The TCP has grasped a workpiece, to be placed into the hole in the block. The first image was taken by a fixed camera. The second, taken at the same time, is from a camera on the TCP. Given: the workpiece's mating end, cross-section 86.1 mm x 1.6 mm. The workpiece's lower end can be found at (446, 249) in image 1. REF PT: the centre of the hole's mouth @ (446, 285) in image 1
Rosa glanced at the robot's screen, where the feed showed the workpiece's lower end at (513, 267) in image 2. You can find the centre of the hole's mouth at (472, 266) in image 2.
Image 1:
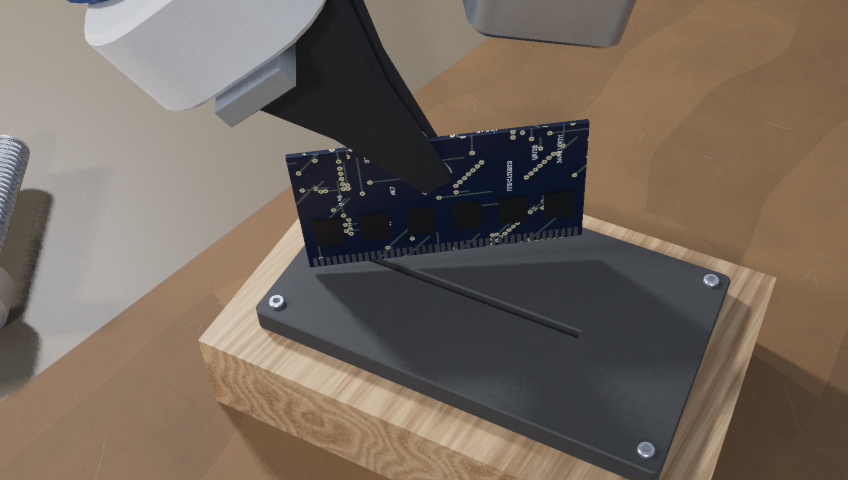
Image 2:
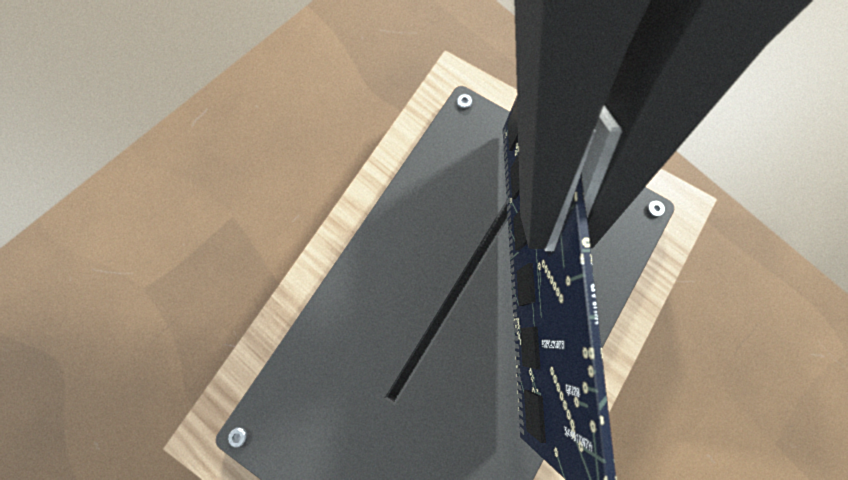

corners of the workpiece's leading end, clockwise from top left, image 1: (316, 263), (574, 232), (575, 236), (316, 267)
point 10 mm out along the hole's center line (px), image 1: (447, 263)
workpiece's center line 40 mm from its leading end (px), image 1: (438, 152)
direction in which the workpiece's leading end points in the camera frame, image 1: [0.07, 0.70, 0.71]
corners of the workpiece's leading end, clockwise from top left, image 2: (502, 135), (507, 135), (525, 428), (519, 428)
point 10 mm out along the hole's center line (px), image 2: (476, 261)
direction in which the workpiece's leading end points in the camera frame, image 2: [-0.02, 0.25, 0.97]
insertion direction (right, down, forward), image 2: [0.01, 0.20, 0.98]
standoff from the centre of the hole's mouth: 4.5 mm
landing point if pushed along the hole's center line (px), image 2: (509, 269)
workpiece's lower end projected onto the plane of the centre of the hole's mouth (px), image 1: (445, 259)
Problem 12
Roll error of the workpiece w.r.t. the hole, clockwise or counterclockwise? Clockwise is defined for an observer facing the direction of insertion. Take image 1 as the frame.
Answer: counterclockwise
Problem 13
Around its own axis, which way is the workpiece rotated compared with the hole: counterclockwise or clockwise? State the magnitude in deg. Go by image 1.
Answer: counterclockwise, 32°
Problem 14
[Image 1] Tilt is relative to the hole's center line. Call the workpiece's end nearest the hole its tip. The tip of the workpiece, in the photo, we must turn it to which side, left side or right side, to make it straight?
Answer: left
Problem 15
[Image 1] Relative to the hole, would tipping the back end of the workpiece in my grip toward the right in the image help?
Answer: Yes
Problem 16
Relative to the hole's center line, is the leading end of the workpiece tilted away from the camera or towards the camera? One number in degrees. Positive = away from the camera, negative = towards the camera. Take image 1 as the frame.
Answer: -2
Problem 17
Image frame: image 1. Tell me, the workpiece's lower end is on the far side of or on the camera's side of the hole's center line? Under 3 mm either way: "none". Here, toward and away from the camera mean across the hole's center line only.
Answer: far side
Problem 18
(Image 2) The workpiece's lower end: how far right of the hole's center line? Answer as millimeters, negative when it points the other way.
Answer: 10.7
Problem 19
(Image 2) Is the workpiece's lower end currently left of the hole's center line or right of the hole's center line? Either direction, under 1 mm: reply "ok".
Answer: right
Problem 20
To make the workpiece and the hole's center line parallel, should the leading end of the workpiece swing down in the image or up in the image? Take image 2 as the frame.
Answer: up
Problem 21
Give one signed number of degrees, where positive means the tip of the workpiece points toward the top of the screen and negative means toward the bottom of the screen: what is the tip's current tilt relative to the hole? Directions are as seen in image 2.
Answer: -3
